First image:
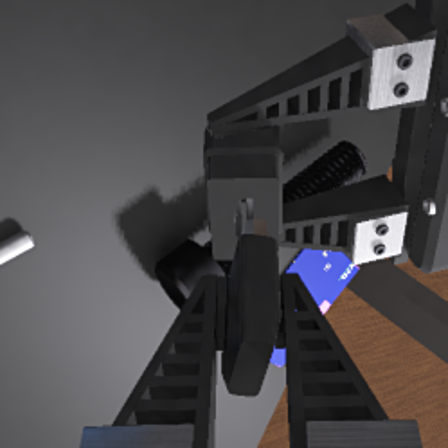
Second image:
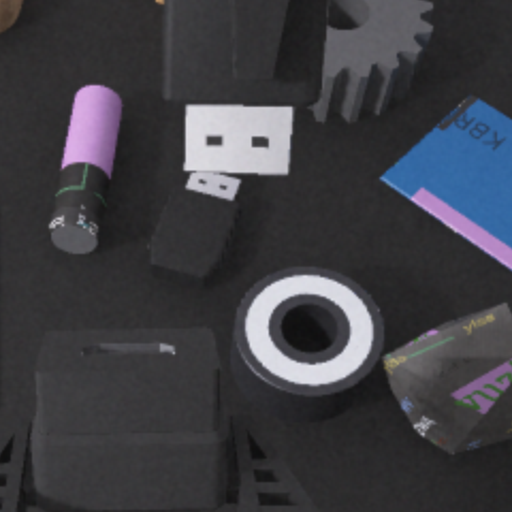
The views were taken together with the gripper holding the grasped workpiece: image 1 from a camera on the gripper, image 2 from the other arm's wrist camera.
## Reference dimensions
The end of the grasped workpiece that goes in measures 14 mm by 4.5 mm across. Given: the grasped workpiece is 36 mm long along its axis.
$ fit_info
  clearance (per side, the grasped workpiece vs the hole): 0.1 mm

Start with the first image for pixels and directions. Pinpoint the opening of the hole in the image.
[244, 221]
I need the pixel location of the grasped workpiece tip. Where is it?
[249, 242]
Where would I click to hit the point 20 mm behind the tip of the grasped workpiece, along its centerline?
[249, 308]
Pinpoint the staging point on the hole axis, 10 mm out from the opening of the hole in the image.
[244, 246]
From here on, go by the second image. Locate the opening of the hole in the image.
[127, 348]
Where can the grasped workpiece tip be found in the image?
[237, 171]
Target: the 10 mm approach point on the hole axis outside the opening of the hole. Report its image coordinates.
[126, 286]
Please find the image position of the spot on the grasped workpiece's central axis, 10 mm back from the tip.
[241, 94]
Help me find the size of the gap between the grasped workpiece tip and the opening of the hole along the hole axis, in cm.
2.7
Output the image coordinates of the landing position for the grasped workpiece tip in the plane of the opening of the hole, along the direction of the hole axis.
[231, 350]
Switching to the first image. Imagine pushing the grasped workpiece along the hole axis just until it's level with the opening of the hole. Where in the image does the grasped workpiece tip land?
[248, 170]
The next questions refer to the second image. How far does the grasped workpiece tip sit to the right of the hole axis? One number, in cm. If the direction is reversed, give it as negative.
1.6
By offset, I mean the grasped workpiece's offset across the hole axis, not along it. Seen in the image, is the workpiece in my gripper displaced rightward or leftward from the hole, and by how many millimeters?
Rightward, 16 mm
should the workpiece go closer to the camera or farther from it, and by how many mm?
farther from the camera, 1 mm
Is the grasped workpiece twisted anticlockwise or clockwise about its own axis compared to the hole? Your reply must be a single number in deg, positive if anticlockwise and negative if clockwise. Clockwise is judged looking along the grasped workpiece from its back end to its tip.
-13
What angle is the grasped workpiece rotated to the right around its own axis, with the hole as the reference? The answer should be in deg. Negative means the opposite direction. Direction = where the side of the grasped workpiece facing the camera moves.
-13
